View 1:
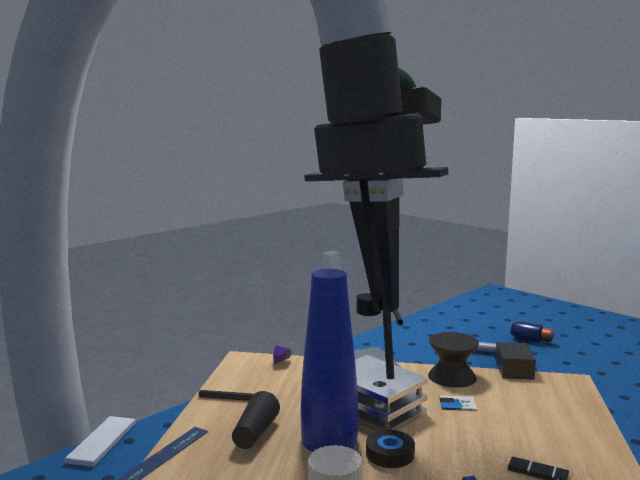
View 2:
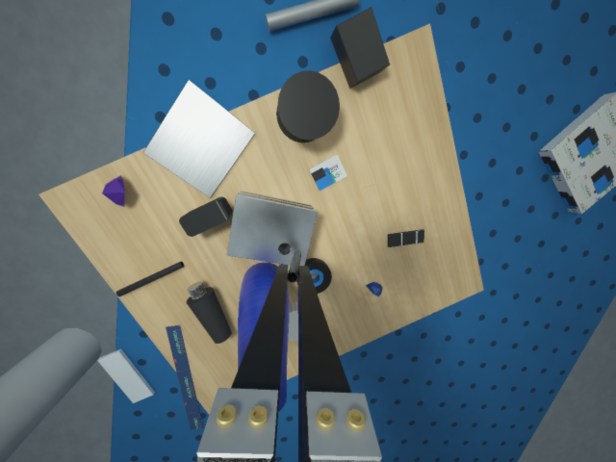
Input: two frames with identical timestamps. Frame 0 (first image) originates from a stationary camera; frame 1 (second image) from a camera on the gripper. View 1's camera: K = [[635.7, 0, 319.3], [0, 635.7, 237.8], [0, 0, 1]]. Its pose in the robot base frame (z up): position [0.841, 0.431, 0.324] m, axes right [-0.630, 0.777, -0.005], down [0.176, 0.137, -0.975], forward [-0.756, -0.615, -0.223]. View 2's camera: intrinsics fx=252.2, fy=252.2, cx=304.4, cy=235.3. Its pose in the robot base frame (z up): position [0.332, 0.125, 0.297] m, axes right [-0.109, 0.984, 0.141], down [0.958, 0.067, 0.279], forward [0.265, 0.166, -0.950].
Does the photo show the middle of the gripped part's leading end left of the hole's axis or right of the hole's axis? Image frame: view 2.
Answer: Right

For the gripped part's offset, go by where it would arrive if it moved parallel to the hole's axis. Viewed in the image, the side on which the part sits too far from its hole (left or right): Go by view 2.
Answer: Right

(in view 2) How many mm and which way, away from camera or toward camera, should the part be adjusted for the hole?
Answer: 4.0 mm toward the camera.

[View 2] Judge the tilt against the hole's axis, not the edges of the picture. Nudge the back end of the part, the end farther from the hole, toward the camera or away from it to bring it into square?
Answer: Away from it

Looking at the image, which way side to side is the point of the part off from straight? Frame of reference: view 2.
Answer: Right

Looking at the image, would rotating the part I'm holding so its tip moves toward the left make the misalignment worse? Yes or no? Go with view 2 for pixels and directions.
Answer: No
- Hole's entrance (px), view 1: [379, 384]
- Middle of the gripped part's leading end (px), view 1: [390, 378]
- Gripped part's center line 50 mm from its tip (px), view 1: [387, 320]
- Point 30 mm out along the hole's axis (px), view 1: [380, 352]
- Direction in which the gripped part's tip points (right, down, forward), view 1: [0.06, 1.00, 0.02]
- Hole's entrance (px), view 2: [284, 249]
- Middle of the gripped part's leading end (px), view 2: [297, 253]
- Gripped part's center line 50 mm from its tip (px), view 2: [294, 268]
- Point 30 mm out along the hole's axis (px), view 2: [287, 261]
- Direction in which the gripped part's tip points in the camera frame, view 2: [0.02, -0.15, 0.99]
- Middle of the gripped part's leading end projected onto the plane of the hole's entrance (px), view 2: [296, 249]
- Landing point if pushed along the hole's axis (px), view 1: [390, 387]
